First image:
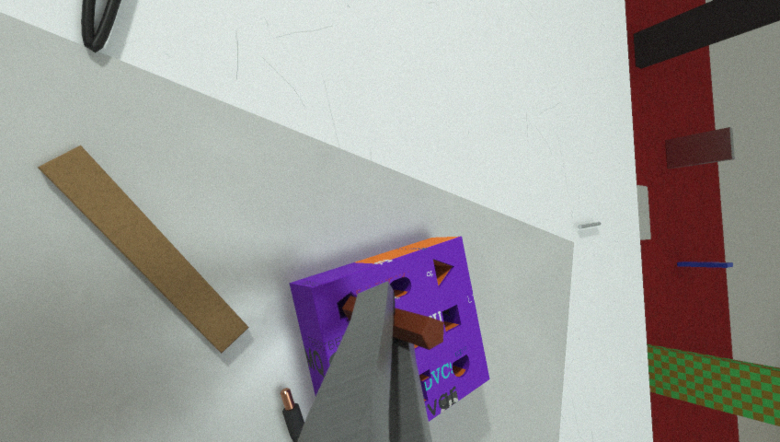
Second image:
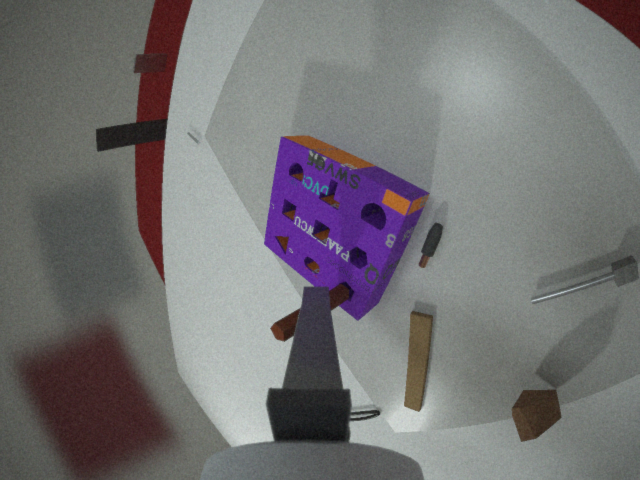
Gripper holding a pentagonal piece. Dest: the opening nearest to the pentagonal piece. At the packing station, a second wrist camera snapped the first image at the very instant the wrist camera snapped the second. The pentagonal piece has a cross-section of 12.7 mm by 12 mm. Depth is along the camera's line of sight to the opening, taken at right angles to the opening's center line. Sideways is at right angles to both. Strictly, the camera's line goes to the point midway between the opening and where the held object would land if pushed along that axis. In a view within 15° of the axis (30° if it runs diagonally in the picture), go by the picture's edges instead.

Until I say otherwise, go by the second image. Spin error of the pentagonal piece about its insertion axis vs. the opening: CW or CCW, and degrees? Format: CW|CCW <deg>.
CCW 19
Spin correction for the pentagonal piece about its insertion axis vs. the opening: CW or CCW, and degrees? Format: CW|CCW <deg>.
CW 19
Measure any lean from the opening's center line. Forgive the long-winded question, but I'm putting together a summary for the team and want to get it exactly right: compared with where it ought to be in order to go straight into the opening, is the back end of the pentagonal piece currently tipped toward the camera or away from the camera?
Toward
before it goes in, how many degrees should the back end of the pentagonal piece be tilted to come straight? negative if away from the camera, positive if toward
-2°
